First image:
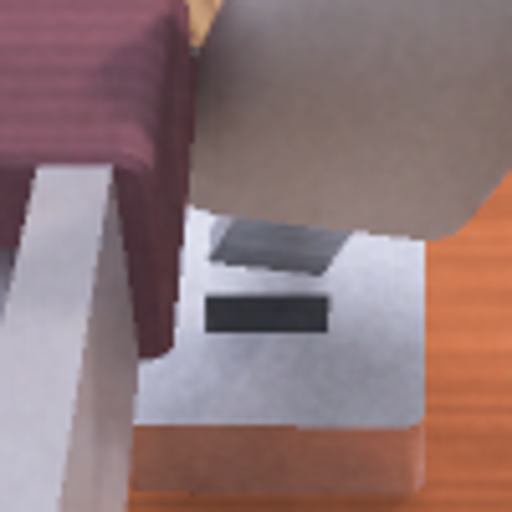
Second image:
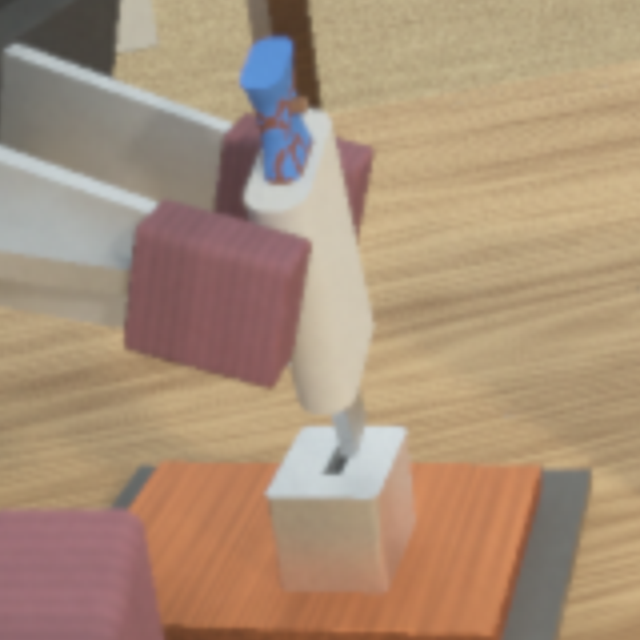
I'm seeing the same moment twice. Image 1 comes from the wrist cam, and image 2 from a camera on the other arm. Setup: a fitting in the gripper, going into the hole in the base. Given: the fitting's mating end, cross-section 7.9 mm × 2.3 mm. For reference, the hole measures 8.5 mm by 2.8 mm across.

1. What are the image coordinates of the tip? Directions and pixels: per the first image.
(265, 254)

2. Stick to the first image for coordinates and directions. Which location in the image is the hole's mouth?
(266, 313)

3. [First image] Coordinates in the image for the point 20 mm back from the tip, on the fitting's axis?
(347, 128)

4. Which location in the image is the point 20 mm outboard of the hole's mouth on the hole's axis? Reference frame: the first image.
(247, 190)

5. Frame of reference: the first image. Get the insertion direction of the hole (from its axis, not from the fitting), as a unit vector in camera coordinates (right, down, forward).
[0.00, 0.48, 0.88]

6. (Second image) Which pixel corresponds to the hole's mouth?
(338, 461)

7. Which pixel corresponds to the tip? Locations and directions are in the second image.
(354, 438)

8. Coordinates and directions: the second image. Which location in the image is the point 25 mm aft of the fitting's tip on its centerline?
(321, 296)

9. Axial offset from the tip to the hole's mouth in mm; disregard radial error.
3.6 mm

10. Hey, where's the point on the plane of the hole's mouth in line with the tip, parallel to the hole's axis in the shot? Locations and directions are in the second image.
(357, 461)

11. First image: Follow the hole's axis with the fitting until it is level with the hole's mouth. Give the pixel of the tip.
(268, 275)

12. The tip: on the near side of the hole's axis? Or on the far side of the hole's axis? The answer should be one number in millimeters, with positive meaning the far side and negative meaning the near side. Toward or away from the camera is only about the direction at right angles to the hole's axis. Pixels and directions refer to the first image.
2.8

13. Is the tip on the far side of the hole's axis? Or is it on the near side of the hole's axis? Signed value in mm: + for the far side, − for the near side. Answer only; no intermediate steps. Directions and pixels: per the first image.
2.8

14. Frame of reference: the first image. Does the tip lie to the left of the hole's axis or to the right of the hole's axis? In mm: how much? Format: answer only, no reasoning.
0.5 mm right

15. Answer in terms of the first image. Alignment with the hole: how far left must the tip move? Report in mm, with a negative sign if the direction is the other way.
0.5

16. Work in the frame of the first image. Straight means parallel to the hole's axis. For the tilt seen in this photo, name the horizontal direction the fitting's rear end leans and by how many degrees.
Right, 17°

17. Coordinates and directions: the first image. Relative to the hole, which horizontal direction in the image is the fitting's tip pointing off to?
Left
